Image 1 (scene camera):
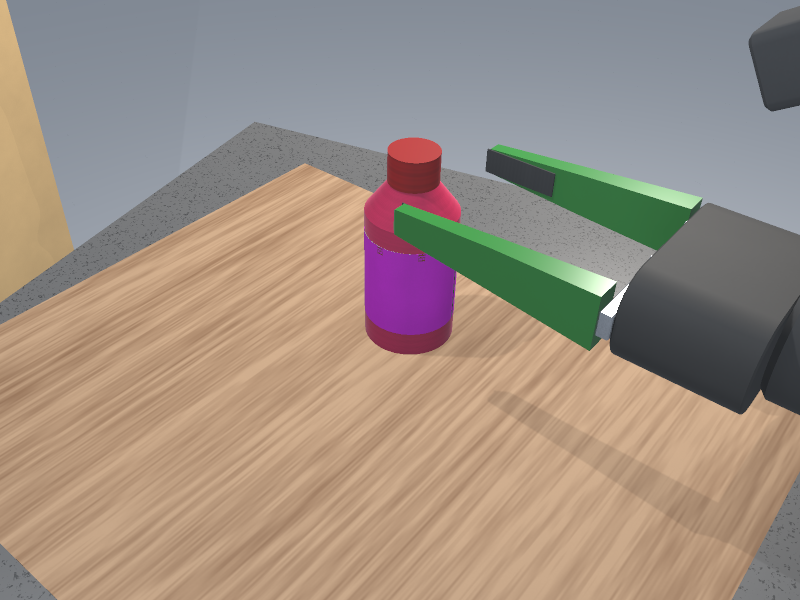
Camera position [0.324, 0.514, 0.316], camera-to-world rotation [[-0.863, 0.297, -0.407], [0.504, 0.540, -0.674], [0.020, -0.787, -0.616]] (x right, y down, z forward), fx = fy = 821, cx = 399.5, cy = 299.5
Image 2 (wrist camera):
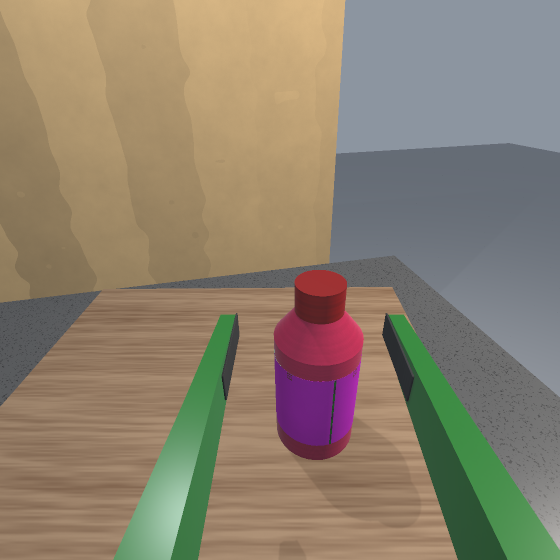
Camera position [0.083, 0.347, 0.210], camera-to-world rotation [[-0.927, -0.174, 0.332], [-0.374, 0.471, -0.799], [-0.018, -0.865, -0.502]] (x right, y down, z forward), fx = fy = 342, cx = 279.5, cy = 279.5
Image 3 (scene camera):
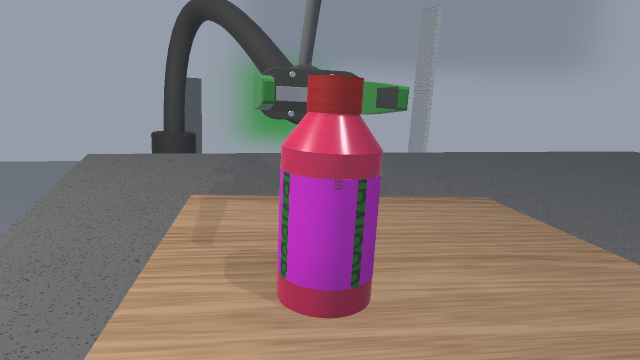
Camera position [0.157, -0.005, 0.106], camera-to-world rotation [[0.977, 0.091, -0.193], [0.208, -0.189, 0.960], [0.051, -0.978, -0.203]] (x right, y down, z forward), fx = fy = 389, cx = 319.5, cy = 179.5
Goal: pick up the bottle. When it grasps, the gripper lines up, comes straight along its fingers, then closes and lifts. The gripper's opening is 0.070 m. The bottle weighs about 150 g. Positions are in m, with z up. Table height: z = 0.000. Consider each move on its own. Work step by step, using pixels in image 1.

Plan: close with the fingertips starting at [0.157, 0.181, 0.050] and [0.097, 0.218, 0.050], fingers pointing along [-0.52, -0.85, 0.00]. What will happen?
Open fingertips: [347, 264] and [473, 267]
Their height above the table: 0.050 m
Way in: clear.
The fingers overlap it by 0.018 m from their tips.
Width at the pads: 0.049 m
Once gripped, the pads press on it about 15° from head-on.
Weight: about 150 g
Center of mass: [410, 258]
The pads can hold that.
Answer: It's held firmly, and lifts cleanly.

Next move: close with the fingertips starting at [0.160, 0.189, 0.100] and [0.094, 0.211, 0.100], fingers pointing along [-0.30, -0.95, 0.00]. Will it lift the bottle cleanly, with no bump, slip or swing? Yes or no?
Open fingertips: [347, 194] and [478, 181]
Their height above the table: 0.100 m
Way in: clear.
The fingers overlap it by 0.009 m from their tips.
They meet a corner or a slope.
That's too steep for friction to hold.
Answer: No

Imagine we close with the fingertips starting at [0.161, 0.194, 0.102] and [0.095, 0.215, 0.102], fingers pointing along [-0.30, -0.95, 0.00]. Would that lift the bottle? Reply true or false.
Open fingertips: [349, 195] and [482, 182]
Their height above the table: 0.102 m
Way in: clear.
The fingers overlap it by 0.003 m from their tips.
They meet a corner or a slope.
That's too steep for friction to hold.
Answer: false

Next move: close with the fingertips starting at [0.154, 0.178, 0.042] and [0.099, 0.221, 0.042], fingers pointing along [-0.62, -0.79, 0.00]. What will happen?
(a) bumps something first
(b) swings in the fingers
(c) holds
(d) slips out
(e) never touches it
Open fingertips: [349, 270] and [473, 282]
Their height above the table: 0.042 m
Way in: clear.
The fingers overlap it by 0.019 m from their tips.
Width at the pads: 0.049 m
Once gripped, the pads press on it about 15° from head-on.
Weight: about 150 g
Center of mass: [410, 258]
The pads can hold that.
Answer: c

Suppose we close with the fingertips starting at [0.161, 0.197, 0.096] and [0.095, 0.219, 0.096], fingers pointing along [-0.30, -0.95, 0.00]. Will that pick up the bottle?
Open fingertips: [353, 207] and [485, 194]
Their height above the table: 0.096 m
Way in: clear.
The fingers overlap it by 0.005 m from their tips.
They meet a corner or a slope.
That's too steep for friction to hold.
Answer: No.
